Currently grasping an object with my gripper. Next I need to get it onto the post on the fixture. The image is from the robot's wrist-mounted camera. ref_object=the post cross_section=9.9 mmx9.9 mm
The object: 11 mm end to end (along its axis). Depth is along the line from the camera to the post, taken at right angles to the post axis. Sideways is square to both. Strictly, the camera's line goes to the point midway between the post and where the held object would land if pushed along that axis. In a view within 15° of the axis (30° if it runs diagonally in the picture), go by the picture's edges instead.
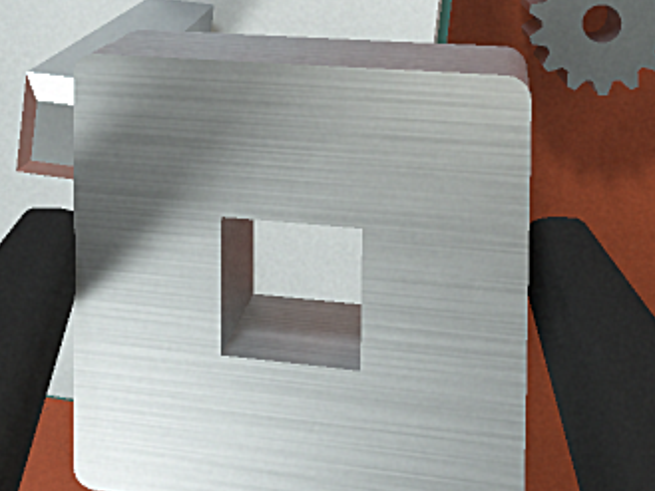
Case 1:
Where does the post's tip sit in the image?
x=64, y=134

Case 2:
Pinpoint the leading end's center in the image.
x=315, y=238

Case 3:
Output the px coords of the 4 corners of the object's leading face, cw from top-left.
x=123, y=27, x=527, y=46, x=519, y=462, x=122, y=411

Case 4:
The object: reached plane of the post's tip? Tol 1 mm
no

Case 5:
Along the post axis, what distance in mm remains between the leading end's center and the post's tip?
9.2 mm

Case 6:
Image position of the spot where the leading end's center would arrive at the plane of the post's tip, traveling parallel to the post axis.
x=321, y=201

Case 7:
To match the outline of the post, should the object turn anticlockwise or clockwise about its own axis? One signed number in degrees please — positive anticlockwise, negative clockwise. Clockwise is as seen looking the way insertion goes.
-6

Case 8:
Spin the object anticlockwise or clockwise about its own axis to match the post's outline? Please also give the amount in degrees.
6° clockwise

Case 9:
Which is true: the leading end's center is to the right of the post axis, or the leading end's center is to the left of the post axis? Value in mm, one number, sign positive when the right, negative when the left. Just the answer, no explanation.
+24.2

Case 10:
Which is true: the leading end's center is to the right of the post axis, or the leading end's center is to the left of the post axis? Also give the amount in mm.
24.2 mm right

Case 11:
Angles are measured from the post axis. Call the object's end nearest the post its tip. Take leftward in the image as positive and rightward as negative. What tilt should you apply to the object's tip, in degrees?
5°

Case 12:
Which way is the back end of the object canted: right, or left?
It's canted left.

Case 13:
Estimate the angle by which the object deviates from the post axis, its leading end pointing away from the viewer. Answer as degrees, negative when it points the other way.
-4

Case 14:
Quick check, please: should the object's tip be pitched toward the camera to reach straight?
No
